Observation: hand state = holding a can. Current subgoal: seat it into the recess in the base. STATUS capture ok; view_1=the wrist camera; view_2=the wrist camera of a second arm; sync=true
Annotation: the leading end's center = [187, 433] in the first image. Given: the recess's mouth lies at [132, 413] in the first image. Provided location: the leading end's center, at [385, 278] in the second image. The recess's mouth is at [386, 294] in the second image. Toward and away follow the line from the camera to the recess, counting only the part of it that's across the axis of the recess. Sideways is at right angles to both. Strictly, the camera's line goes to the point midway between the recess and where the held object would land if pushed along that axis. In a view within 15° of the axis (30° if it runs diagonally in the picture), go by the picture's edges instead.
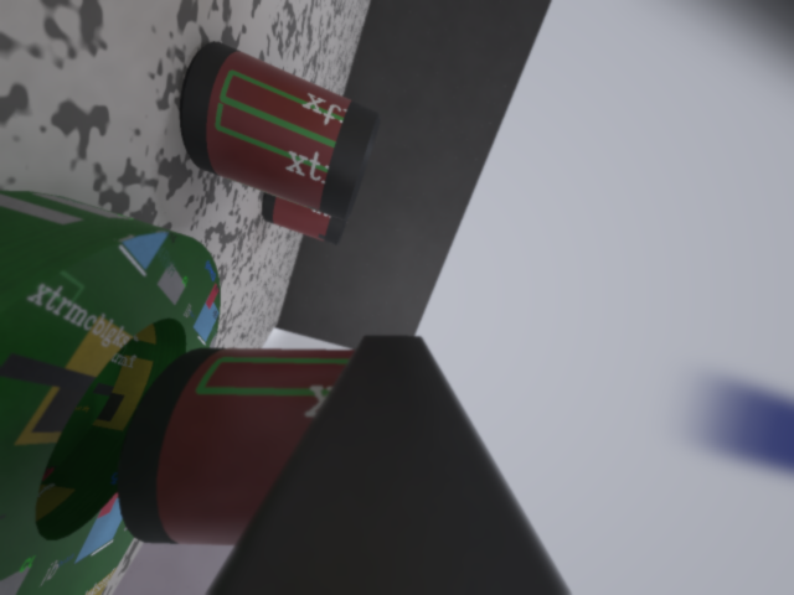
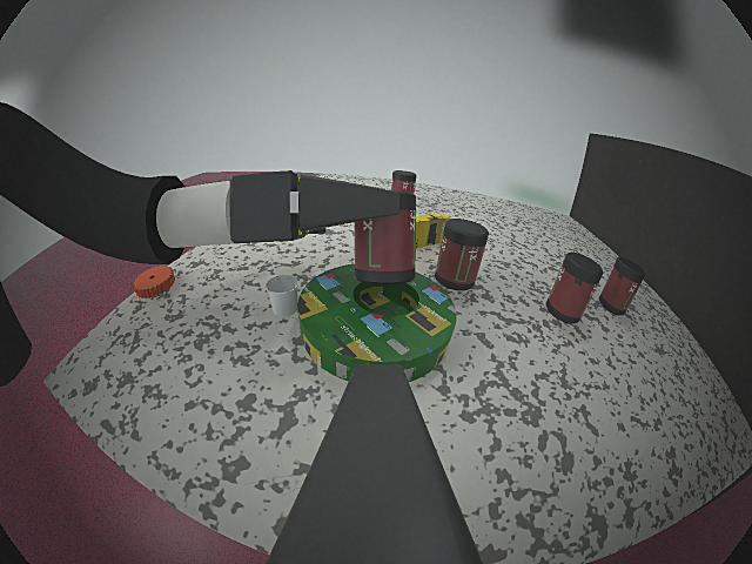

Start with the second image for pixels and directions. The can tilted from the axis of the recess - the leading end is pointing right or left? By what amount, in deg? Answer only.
6° right

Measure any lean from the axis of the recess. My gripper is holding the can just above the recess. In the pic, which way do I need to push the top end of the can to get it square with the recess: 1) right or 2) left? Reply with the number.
1

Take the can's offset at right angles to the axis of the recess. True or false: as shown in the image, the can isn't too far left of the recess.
False

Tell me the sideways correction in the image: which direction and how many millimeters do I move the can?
Right, 2.7 mm

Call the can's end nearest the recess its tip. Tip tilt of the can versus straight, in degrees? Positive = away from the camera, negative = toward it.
-20°

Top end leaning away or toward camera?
away

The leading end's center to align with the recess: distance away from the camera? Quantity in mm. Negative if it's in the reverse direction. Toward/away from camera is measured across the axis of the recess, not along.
0.4
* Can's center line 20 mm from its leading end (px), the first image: [258, 435]
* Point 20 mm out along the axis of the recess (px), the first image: [209, 428]
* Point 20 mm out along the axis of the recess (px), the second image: [389, 273]
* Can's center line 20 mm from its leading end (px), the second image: [385, 253]
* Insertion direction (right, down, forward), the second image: [-0.08, 0.84, 0.53]
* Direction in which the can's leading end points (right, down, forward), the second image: [0.00, 0.98, 0.20]
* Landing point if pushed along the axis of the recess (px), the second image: [383, 294]
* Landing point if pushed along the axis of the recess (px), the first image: [125, 422]

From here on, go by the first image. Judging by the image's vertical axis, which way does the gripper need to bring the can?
Up

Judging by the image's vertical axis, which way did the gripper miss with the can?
Down

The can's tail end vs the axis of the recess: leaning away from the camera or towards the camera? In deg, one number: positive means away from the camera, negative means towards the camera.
-19

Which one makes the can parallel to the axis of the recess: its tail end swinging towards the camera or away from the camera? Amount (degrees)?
19° away
